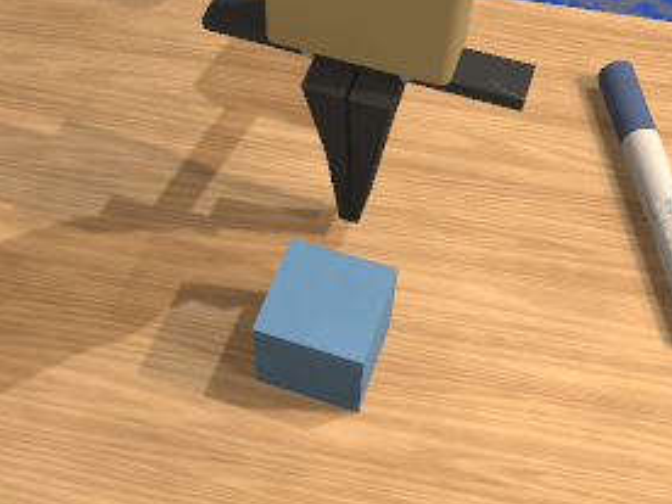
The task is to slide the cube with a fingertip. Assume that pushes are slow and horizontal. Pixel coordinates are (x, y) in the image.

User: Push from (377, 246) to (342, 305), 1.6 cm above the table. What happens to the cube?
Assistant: It slides along with almost no turn.
